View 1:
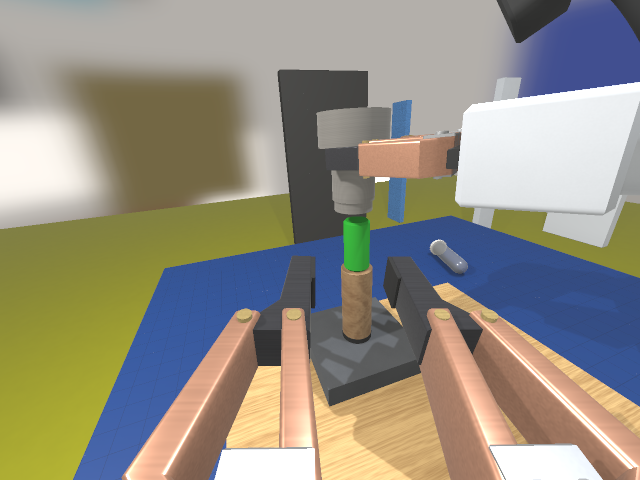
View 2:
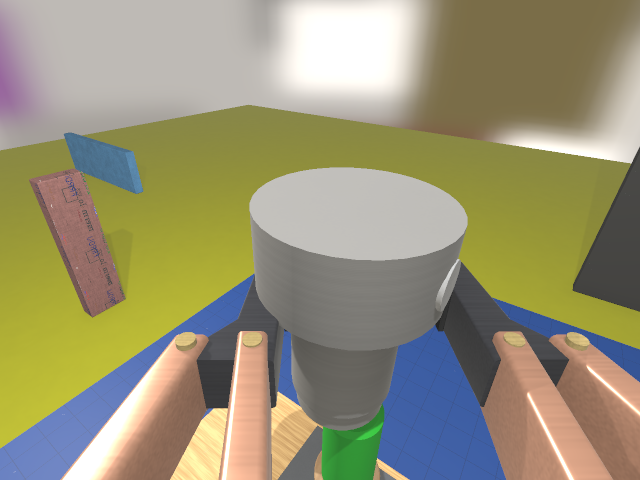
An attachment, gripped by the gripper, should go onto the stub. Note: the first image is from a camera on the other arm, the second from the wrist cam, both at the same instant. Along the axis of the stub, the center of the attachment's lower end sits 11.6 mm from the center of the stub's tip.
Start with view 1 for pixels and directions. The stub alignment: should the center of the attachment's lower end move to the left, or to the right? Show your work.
Bottom at (353, 209), stub at (356, 219)
Gap along the axis ≈ 11.6 mm
Pushed straight on, it lands at (353, 221)
Its miss has a component of 3.2 px to the left
Scale that way ≈ 1.09 px/mm
Offset = 3.2 / 1.09 = 2.9 mm
Answer: right
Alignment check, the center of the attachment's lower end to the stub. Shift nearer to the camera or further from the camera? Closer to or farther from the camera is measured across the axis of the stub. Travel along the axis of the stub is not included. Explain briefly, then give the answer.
View 1: bottom at (353, 209), stub at (356, 219)
View 2: bottom at (339, 388), stub at (354, 406)
Let g be the gap along the axis, d the offset away from view 1's camera, and s the offset to the right in view 1
s ≈ -3.0 mm
In view 1 it looks 9.2 mm out along the axis: 0.95 g + 0.31 d = 9.2
In view 2 it looks -6.5 mm across the axis (right is positive): 0.77 d + 0.64 s = -6.5
Solving: g = 11.6 mm, d = -5.9 mm
Answer: further
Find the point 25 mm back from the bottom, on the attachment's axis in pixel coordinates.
(353, 181)
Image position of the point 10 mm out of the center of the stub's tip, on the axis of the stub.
(356, 209)
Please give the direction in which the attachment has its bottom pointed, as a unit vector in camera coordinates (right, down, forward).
[0.05, 0.93, 0.37]
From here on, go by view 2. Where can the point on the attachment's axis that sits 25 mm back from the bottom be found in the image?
(343, 343)
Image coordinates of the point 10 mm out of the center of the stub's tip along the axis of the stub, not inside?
(356, 391)
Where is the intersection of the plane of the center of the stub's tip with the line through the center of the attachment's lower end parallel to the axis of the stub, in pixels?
(338, 407)
